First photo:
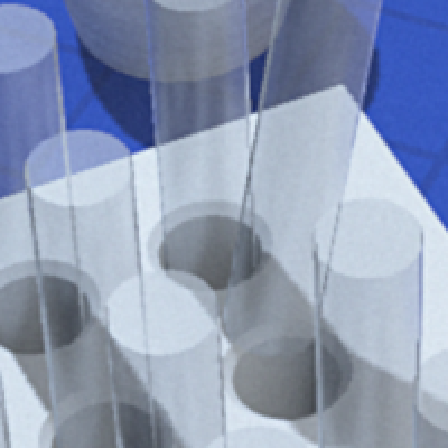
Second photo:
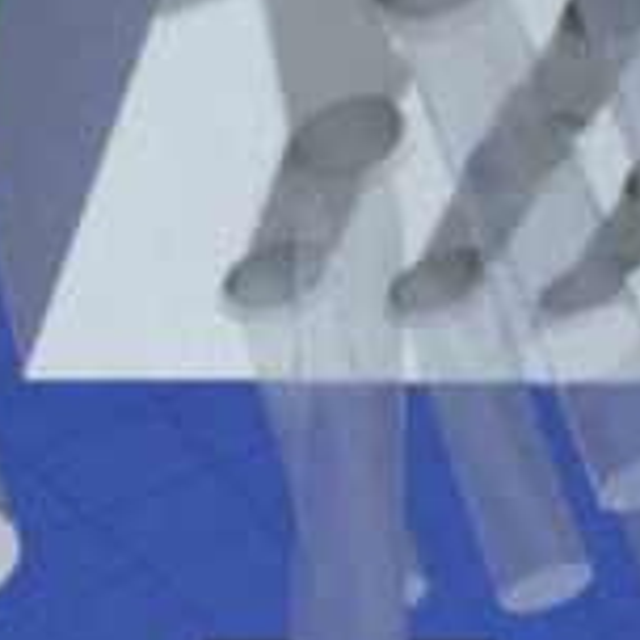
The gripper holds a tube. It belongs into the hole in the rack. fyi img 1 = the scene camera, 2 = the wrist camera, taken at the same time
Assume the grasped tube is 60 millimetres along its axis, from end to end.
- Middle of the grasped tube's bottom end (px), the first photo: (269, 331)
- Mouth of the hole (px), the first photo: (286, 370)
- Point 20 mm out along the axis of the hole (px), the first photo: (280, 212)
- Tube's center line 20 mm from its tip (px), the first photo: (303, 143)
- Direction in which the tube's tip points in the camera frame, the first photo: [-0.18, 0.88, 0.43]
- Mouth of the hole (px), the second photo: (351, 148)
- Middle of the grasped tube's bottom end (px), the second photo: (349, 195)
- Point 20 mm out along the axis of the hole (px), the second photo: (420, 348)
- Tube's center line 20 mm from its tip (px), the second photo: (349, 405)
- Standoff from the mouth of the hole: 2 mm
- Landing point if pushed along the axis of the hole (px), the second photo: (341, 172)
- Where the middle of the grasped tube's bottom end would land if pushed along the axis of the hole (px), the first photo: (270, 349)
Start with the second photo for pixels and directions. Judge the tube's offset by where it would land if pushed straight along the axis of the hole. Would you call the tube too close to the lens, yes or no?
No
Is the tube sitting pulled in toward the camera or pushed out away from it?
Pushed out away from the camera, 2 mm.
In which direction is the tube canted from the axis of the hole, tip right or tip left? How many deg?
16° right
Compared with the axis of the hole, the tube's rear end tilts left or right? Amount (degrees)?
16° left
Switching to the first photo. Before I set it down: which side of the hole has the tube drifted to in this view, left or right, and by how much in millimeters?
Left, 1 millimeter
